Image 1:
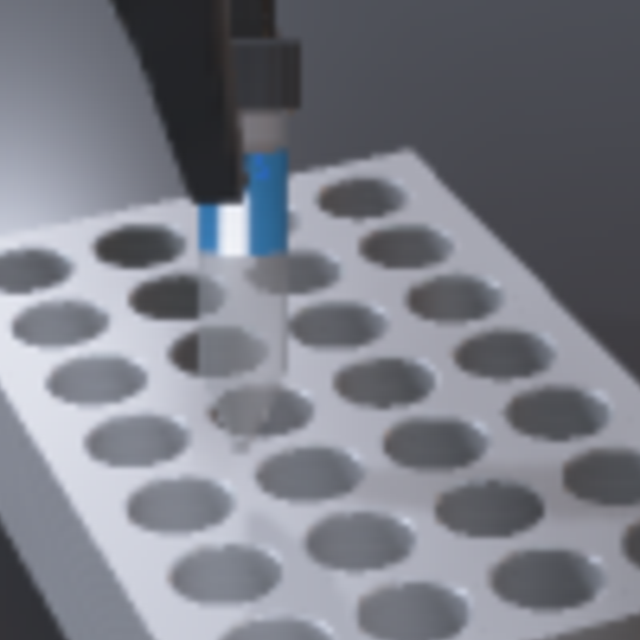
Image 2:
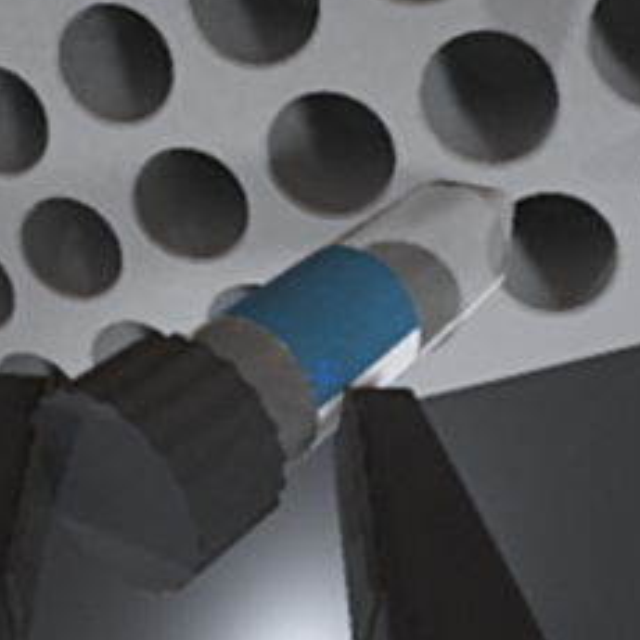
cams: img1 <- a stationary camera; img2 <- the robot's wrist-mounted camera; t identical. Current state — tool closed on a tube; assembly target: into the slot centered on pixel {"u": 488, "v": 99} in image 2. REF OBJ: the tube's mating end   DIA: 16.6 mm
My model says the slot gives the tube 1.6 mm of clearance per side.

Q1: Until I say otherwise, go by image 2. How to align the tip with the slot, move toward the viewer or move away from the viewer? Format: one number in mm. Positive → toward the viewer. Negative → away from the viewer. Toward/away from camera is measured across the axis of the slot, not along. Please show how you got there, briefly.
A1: Image 2: tip at (500, 202), slot at (488, 99)
Image 1: tip at (241, 448), slot at (310, 472)
Let g be the gap along the axis, d the offset away from image 2's camera, and s the offset to the right in image 2
s ≈ 5.4 mm
In image 2 it looks 12.8 mm out along the axis: 0.35 g + 0.93 d - 0.05 s = 12.8
In image 1 it looks 5.1 mm out along the axis: 0.85 g + 0.16 d - 0.5 s = 5.1
Solving: g = 7.0 mm, d = 11.4 mm
=> 11.4
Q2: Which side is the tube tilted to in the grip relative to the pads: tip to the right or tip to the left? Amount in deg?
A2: right, 39°
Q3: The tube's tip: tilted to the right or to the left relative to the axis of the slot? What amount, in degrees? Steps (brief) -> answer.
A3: Tip at (500, 202)
50 mm back along its center line: (284, 367)
If it were straight, that would be at (441, 422)
The difference has a component of 168.5 px to the left
At about 10.04 px/mm, that's 168.5 / 10.04 = 16.8 mm
Its tail end leans asin(16.8 / 50) = 20° that way, so its tip points to the right
=> right, 20°
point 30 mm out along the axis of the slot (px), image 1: (301, 331)
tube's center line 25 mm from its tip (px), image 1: (242, 314)
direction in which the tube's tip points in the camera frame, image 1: [-0.01, 0.99, 0.14]
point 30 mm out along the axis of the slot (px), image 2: (459, 188)
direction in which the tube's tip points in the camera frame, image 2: [0.67, -0.39, 0.63]
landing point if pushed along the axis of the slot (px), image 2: (505, 181)
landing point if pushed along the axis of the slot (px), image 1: (243, 480)
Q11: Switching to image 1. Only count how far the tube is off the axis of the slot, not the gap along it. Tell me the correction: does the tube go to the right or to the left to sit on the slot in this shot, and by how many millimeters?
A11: To the right, 12.4 millimeters
